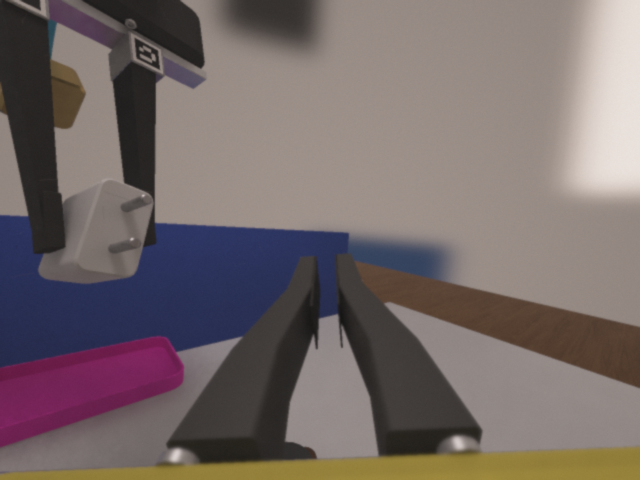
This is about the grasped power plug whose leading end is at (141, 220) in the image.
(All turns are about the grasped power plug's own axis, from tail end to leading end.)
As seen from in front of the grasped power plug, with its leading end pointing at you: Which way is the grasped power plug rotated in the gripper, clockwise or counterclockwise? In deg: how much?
clockwise, 18°
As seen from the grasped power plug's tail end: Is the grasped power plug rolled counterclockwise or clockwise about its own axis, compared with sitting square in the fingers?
counterclockwise
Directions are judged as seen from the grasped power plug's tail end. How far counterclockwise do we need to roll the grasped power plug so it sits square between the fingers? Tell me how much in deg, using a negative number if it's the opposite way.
-18
